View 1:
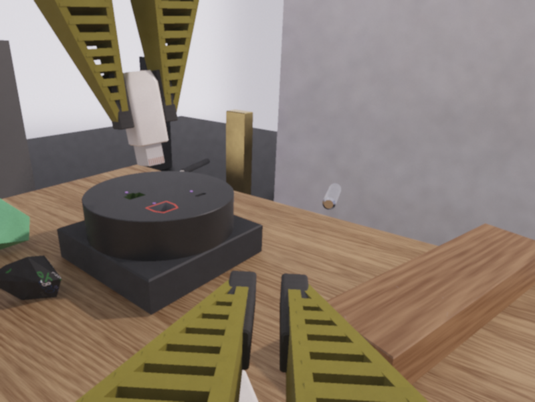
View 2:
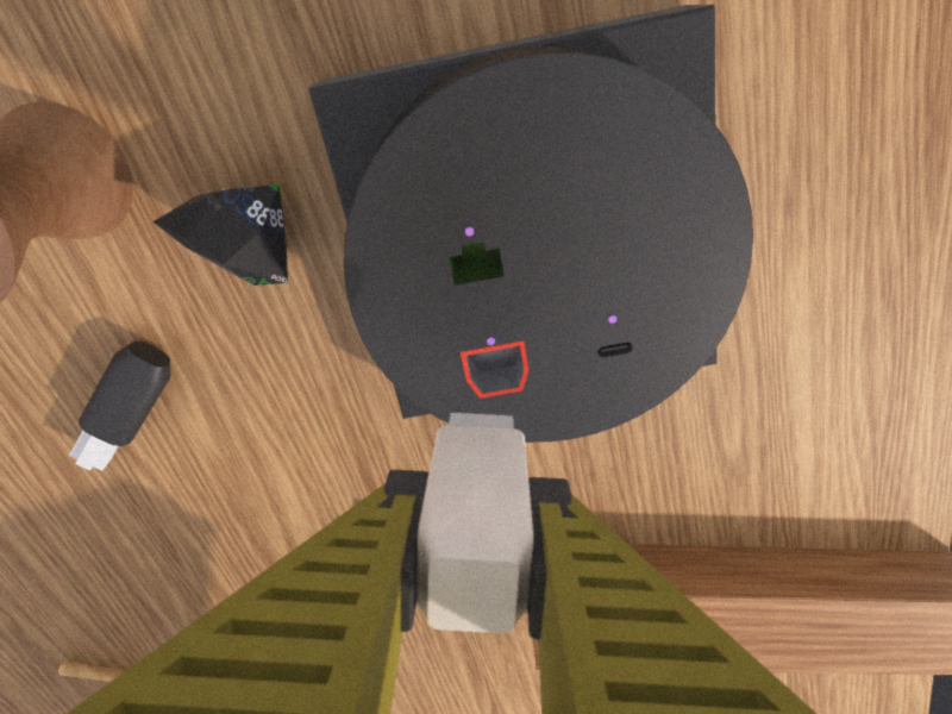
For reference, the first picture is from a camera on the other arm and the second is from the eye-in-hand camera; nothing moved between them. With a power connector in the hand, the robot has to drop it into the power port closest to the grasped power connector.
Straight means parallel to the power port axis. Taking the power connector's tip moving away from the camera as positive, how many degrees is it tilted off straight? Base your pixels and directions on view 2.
8°
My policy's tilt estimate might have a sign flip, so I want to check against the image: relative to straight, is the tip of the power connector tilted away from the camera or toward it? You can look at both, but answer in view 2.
The tip is tilted away from the camera.
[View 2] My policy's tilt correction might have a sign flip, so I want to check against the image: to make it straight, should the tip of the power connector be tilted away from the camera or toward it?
The tip should be tilted toward the camera.
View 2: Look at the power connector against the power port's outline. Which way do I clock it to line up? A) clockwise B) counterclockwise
B
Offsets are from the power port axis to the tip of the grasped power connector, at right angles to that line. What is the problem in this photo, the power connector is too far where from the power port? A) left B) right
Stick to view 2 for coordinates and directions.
A
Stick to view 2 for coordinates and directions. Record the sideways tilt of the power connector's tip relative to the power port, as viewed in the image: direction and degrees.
Right, 3°
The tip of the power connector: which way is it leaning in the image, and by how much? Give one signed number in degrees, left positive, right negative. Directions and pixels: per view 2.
-3°
